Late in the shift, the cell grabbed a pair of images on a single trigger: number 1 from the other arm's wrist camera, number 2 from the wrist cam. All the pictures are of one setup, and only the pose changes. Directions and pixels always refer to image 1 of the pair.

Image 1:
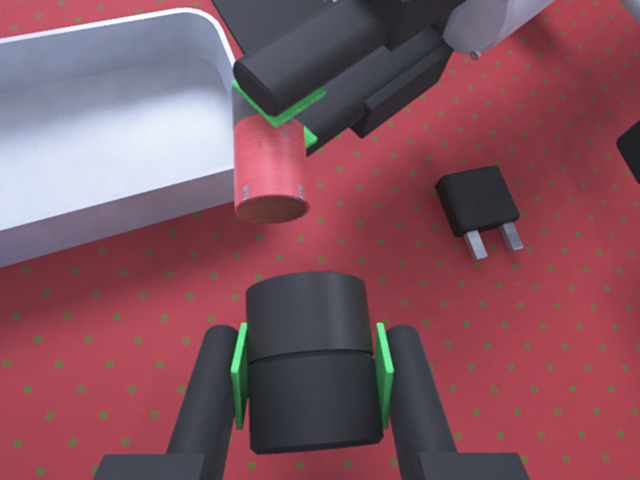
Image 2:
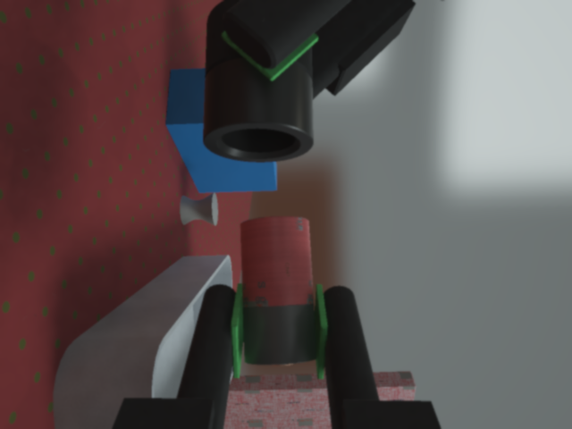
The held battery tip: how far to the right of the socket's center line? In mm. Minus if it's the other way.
-9.4

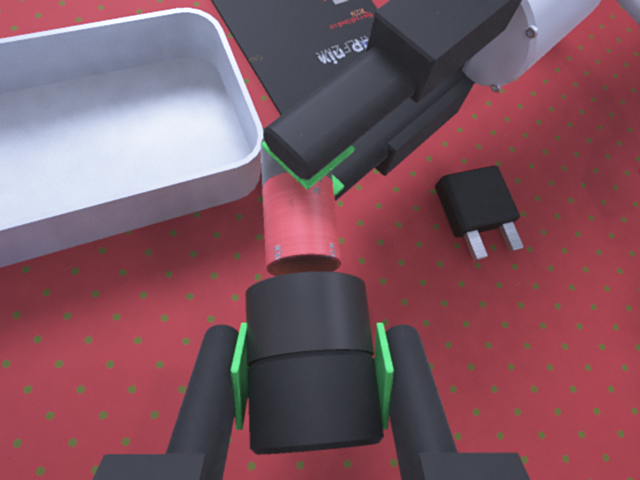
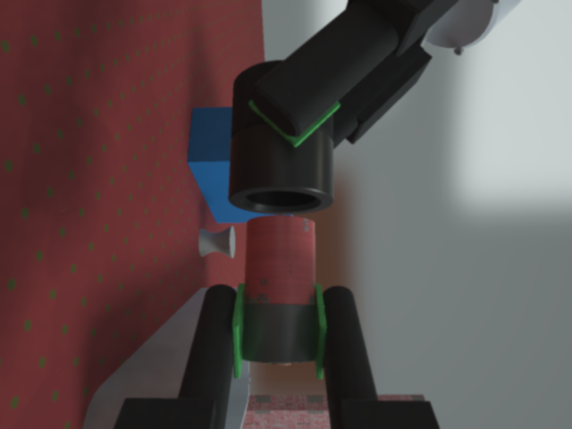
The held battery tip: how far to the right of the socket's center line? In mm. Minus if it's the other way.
0.0

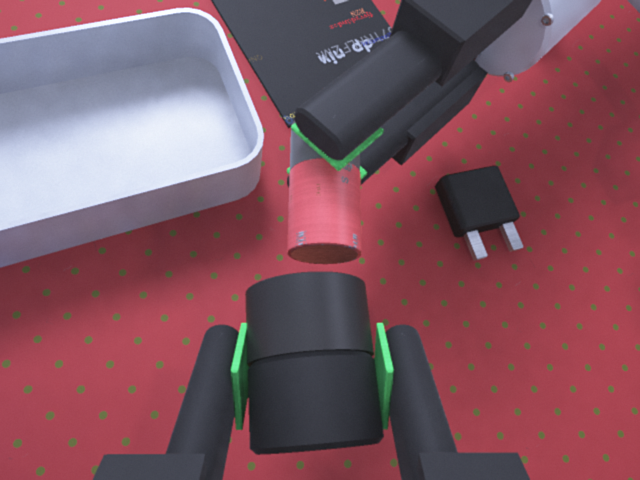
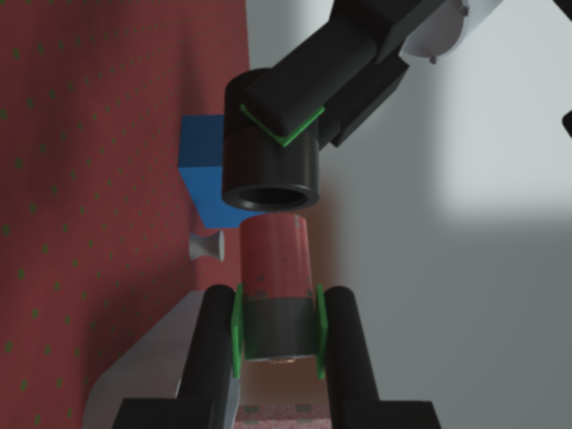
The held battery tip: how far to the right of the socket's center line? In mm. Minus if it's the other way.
7.4

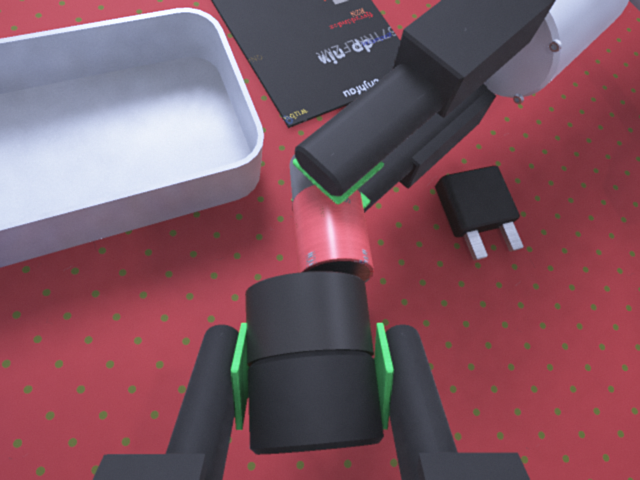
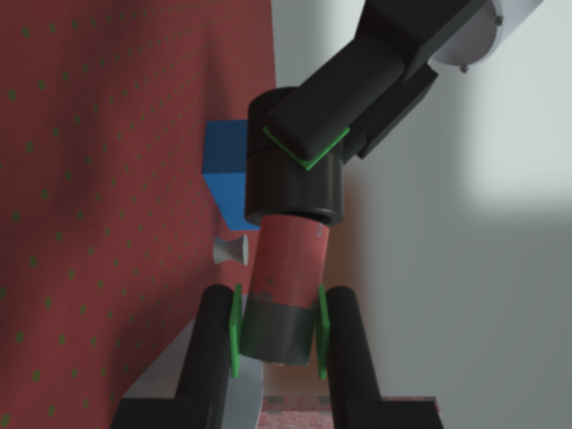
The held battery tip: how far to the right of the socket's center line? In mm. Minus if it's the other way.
10.9
